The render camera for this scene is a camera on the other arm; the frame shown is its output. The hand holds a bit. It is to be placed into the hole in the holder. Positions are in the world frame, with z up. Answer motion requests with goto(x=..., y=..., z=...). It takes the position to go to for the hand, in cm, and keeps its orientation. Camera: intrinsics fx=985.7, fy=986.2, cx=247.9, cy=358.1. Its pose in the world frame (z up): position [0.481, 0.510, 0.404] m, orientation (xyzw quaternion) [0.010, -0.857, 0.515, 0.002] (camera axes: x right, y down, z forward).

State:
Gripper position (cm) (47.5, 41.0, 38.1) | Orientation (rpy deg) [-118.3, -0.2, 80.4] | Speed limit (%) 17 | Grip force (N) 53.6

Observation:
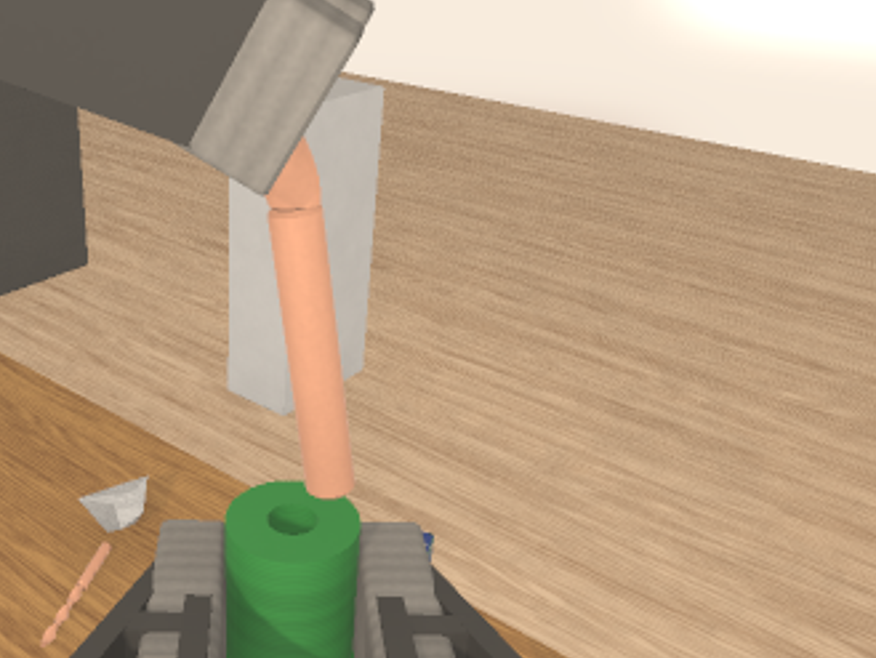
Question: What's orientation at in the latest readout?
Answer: [-118.3, -0.2, 80.4]
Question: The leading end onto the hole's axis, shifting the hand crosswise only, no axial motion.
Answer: goto(x=47.9, y=40.9, z=38.1)
